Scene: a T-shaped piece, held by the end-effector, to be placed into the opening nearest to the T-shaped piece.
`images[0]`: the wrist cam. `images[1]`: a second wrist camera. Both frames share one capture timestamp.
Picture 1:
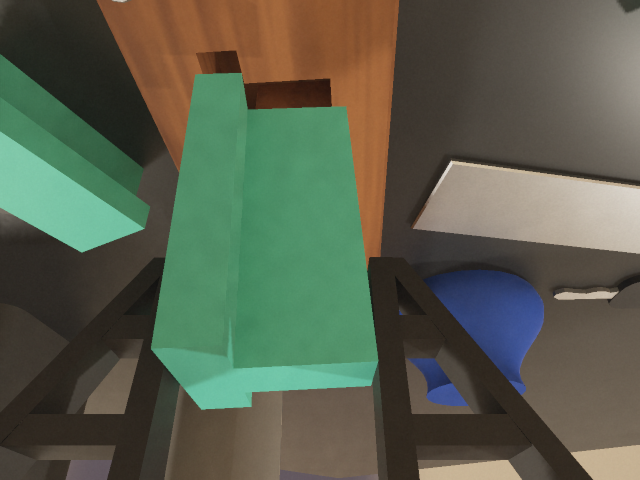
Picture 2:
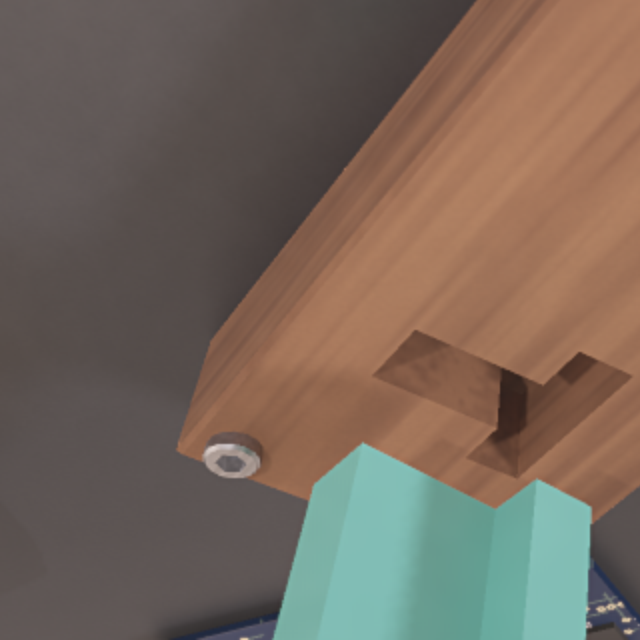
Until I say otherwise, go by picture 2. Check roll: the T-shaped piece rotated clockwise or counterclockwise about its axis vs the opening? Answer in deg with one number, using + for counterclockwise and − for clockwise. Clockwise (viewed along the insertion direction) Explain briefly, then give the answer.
Across its tip, its midline runs from (337, 464) to (522, 554)
Matched to the opening, that would run from (333, 467) to (526, 551)
So it's rolled about 4° clockwise
Answer: -4

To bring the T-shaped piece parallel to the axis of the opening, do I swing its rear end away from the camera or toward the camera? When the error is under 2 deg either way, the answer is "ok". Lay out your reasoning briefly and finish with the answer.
If it were straight, the T-shaped piece would be seen about 58° from end-on
It's seen about 57° from end-on
Its rear end leans 58 - 57 = 1° toward the camera, so its tip points away from the camera
Answer: ok

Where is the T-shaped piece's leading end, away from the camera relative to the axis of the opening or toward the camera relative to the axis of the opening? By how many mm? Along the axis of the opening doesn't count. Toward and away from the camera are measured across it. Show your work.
Picture 2: tip at (433, 510), opening at (485, 392)
Picture 1: tip at (278, 129), opening at (271, 102)
Let g be the gap along the axis, d the offset away from picture 2's camera, and s the offset to the right in picture 2
s ≈ -4.5 mm
In picture 2 it looks 12.4 mm out along the axis: 0.8 g + 0.6 d + 0.01 s = 12.4
In picture 1 it looks 4.6 mm out along the axis: 0.64 g - 0.58 d + 0.5 s = 4.6
Solving: g = 13.4 mm, d = 2.9 mm
Answer: away, 2.9 mm

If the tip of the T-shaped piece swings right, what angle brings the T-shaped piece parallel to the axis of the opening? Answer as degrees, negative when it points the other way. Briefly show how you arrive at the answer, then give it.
Tip at (433, 510)
10 mm back along its center line: (418, 600)
If it were straight, that would be at (422, 602)
The difference has a component of 4.5 px left
At about 10.01 px/mm, that's 4.5 / 10.01 = 0.4 mm
Its rear end leans asin(0.4 / 10) = 2° that way, so its tip points right
Answer: -2
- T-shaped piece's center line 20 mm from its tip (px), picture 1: (278, 219)
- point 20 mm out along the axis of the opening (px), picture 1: (265, 175)
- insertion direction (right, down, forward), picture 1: [0.00, -0.83, 0.56]
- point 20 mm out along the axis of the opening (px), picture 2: (471, 557)
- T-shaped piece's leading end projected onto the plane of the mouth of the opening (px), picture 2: (445, 405)
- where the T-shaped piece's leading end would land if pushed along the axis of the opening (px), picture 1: (281, 82)
